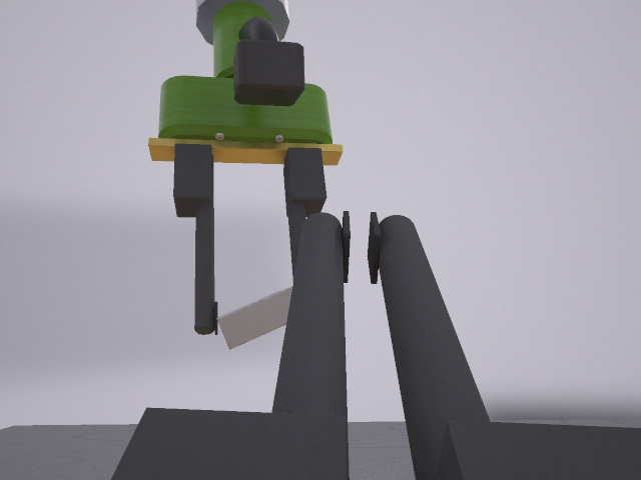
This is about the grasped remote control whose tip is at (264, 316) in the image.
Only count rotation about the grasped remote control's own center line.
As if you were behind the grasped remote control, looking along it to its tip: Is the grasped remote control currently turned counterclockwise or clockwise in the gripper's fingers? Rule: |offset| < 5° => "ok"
Clockwise
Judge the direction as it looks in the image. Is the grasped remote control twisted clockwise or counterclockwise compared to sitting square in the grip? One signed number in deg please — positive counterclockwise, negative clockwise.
21
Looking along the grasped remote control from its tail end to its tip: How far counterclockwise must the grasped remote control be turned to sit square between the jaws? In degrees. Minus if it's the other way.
21
